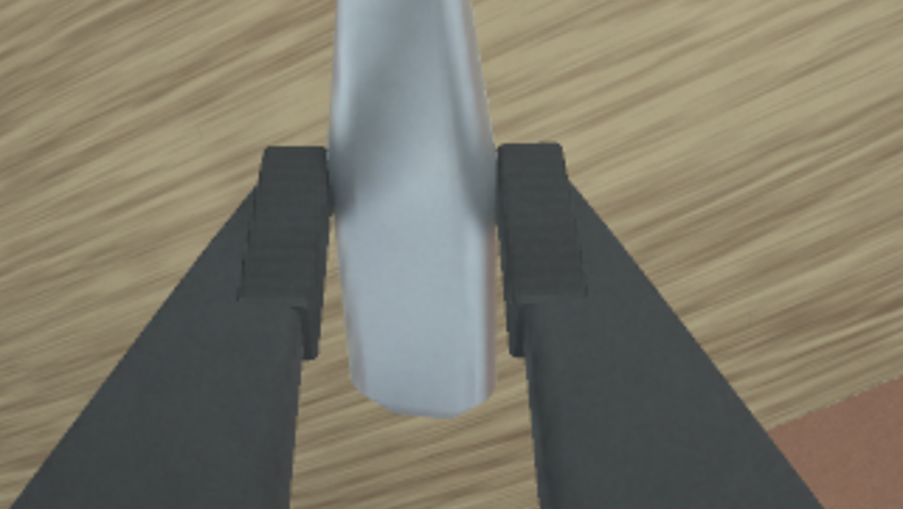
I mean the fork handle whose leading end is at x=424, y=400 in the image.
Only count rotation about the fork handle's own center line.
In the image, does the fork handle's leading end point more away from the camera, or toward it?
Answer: away
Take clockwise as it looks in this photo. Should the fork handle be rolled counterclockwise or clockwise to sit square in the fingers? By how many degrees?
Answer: 12° counterclockwise
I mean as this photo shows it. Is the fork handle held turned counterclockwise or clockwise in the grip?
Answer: clockwise
